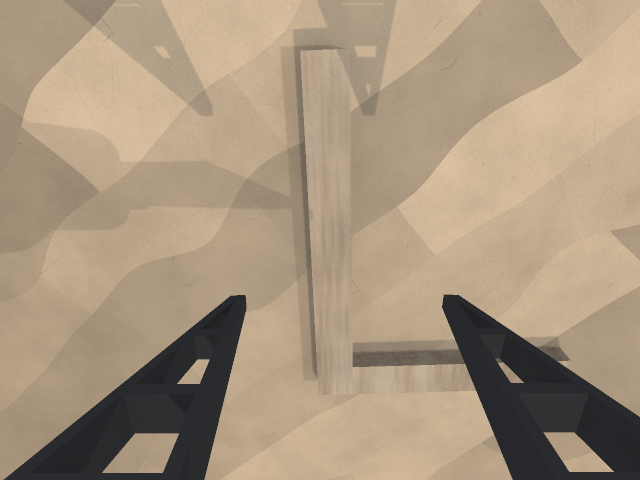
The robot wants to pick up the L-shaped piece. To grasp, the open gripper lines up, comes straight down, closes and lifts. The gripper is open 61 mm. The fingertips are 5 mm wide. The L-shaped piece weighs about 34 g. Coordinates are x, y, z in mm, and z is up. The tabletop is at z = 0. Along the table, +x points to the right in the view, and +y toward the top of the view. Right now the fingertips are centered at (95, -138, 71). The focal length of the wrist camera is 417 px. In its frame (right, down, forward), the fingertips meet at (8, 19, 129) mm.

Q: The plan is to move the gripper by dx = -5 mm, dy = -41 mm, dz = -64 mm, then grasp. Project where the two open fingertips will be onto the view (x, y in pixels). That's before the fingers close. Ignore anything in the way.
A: (262, 302) and (386, 301)

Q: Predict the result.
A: It's held firmly, and lifts cleanly.

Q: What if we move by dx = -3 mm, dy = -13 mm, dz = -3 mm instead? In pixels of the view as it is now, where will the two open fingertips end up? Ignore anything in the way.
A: (240, 330) and (424, 329)

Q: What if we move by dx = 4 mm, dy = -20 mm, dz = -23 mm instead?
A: (270, 313) and (431, 312)

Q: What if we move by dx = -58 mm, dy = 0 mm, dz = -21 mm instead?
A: (92, 269) and (263, 268)

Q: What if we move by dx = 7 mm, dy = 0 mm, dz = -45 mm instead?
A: (280, 241) and (430, 241)

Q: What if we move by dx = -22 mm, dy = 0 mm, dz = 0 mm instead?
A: (176, 301) and (373, 301)

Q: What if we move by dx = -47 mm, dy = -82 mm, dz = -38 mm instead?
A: (173, 406) and (301, 405)

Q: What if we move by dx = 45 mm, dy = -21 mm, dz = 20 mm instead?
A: (398, 402) and (610, 402)

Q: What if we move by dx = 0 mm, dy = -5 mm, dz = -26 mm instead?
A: (258, 275) and (422, 275)
